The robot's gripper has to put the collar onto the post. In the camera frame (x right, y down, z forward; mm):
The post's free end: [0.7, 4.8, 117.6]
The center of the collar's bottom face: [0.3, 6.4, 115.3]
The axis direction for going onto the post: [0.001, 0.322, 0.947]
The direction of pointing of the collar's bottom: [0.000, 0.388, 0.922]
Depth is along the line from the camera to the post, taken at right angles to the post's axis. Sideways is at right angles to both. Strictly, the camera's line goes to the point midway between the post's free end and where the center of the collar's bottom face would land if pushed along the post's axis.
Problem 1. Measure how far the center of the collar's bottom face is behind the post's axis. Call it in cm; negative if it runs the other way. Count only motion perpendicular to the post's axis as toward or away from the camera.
-0.2
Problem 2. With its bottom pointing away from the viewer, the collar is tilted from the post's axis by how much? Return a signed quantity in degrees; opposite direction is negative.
-4
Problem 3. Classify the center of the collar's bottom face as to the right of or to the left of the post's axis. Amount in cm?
0.0 cm
